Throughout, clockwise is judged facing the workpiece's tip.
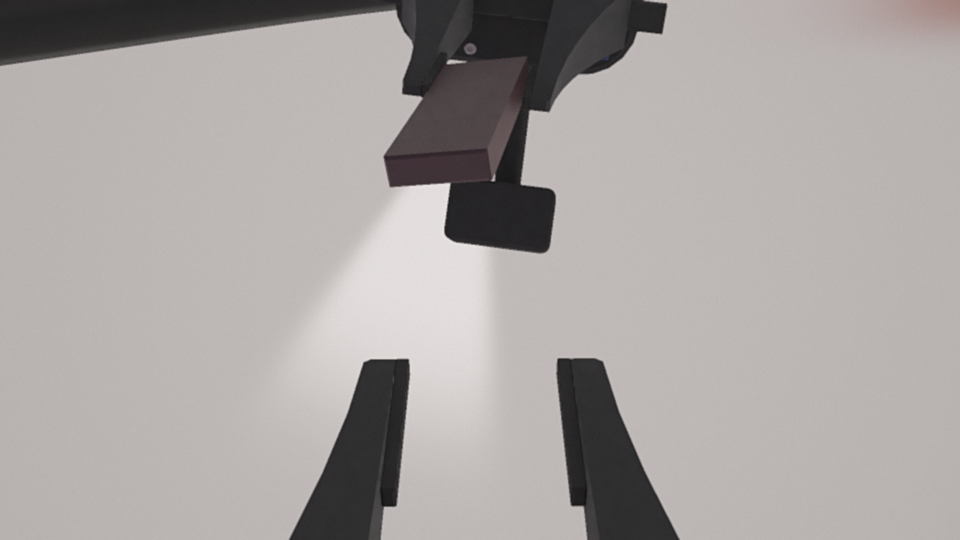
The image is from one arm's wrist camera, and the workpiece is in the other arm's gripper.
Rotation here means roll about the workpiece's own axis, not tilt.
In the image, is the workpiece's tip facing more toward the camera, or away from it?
toward
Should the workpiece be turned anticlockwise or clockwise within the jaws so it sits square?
clockwise
